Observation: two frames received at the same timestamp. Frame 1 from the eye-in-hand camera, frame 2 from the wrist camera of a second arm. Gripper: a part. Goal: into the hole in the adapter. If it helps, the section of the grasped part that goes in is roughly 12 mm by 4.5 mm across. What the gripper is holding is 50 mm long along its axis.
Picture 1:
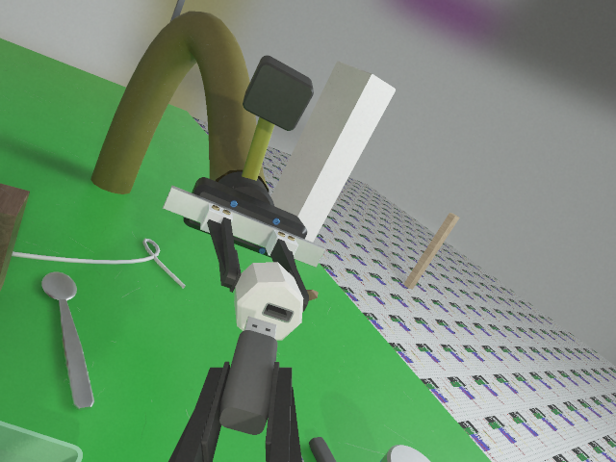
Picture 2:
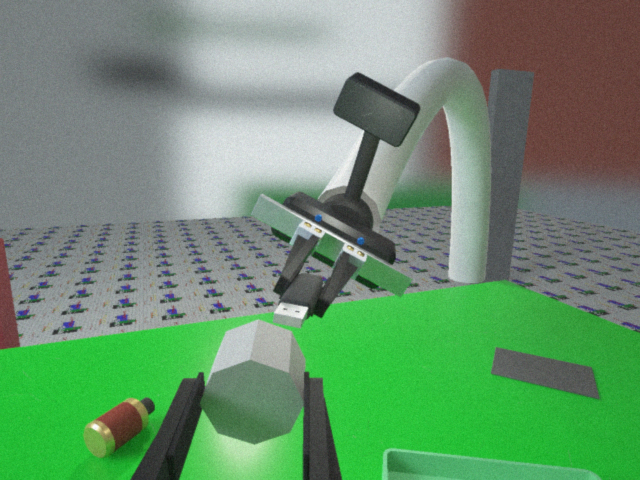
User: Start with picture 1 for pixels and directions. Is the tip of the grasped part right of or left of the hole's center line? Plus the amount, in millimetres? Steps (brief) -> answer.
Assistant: Tip at (261, 324), hole at (278, 312)
Gap along the axis ≈ 19.3 mm
Pushed straight in, it lands at (256, 302)
Its miss has a component of 18.5 px left
Scale that way ≈ 2.25 px/mm
Offset = 18.5 / 2.25 = 8.2 mm
=> 8.2 mm left

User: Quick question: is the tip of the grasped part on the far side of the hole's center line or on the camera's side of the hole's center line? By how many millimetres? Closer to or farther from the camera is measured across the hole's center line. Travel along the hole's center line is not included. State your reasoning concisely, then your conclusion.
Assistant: Picture 1: tip at (261, 324), hole at (278, 312)
Picture 2: tip at (287, 320), hole at (252, 352)
Let g be the gap along the axis, d the offset away from picture 1's camera, and s the offset to the right in picture 1
s ≈ -8.3 mm
In picture 1 it looks 2.2 mm out along the axis: 0.51 g + 0.86 d + 0.04 s = 2.2
In picture 2 it looks 14.5 mm out along the axis: 0.58 g - 0.74 d + 0.35 s = 14.5
Solving: g = 19.2 mm, d = -8.5 mm
=> 8.5 mm to the camera's side

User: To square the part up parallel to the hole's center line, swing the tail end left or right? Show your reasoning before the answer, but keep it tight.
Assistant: Tip at (261, 324)
50 mm back along its center line: (242, 420)
If it were straight, that would be at (281, 415)
The difference has a component of 38.6 px left
At about 3.57 px/mm, that's 38.6 / 3.57 = 10.8 mm
Its tail end leans asin(10.8 / 50) = 12° that way, so its tip points right
=> right

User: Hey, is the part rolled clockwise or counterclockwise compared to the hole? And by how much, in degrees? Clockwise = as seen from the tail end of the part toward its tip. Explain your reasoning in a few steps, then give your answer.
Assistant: Across its tip, its midline runs from (246, 320) to (275, 328)
Matched to the hole, that would run from (247, 318) to (274, 330)
So it's rolled about 7° counterclockwise
=> 7 deg counterclockwise

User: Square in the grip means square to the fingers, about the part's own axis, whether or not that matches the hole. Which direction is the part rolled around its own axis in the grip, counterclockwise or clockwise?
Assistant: clockwise

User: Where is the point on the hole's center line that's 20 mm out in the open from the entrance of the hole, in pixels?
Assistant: (285, 337)

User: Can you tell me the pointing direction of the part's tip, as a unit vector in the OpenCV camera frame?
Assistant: [0.00, -0.33, 0.95]

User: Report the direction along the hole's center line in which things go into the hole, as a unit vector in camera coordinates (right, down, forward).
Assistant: [-0.21, -0.30, 0.93]

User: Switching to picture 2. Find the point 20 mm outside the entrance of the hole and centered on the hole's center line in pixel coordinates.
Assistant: (258, 323)

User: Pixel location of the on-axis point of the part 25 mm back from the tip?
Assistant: (300, 298)

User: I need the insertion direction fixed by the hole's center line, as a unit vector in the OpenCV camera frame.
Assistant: [0.02, 0.34, -0.94]

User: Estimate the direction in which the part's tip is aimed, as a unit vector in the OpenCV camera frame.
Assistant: [-0.17, 0.22, -0.96]

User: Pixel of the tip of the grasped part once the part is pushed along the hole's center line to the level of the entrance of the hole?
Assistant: (284, 348)
